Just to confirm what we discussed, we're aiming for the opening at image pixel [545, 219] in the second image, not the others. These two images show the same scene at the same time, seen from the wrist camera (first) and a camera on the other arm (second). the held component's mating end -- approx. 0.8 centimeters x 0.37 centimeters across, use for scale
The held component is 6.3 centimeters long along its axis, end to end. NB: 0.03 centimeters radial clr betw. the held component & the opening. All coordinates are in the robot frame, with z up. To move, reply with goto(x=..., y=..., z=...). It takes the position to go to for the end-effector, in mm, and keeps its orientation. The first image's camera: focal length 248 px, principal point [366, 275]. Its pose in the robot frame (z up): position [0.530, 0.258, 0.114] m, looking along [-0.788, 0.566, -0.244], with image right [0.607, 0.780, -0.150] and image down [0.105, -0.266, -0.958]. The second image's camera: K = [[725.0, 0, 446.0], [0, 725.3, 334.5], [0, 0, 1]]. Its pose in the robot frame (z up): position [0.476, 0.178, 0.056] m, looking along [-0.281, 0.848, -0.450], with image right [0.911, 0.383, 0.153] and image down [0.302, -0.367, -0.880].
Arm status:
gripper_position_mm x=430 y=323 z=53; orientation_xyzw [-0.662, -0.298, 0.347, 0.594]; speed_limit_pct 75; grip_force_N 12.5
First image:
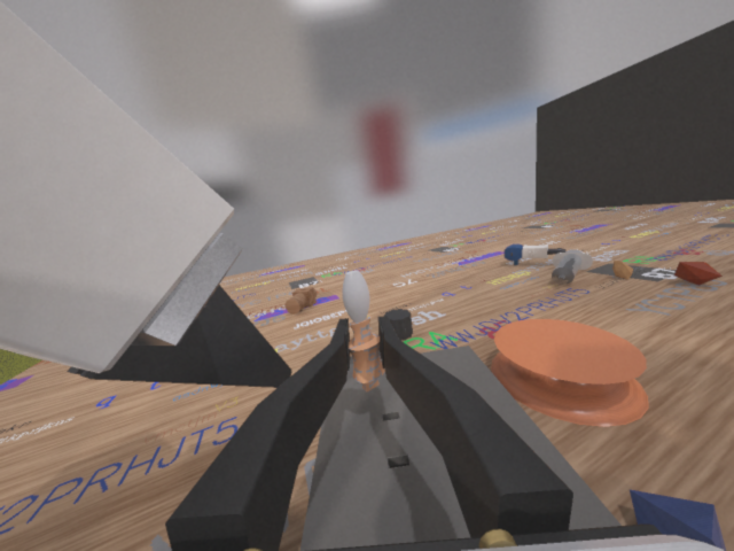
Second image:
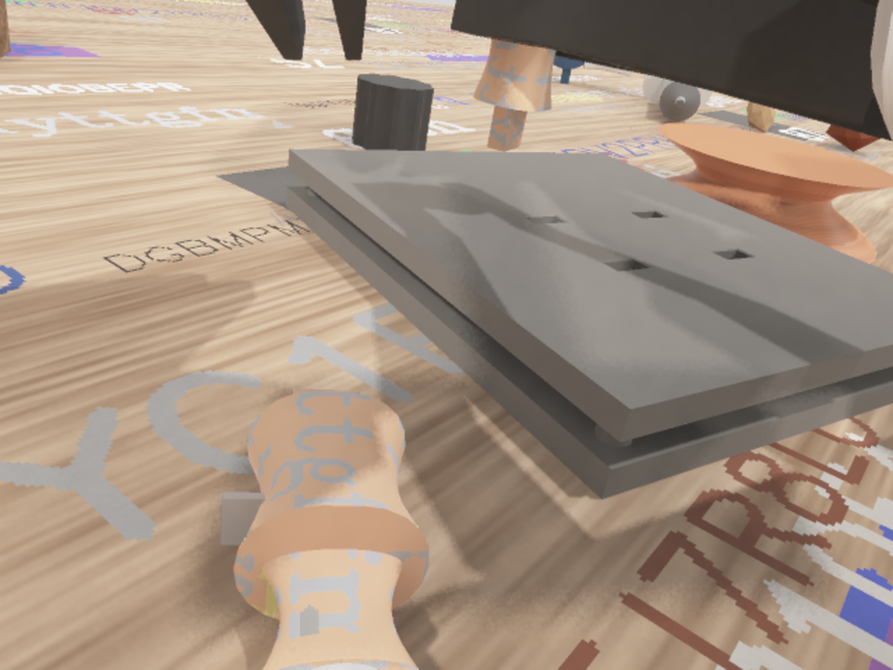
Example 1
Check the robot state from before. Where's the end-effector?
x=430 y=323 z=53

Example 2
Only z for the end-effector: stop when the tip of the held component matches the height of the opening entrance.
goto(x=430, y=323, z=41)
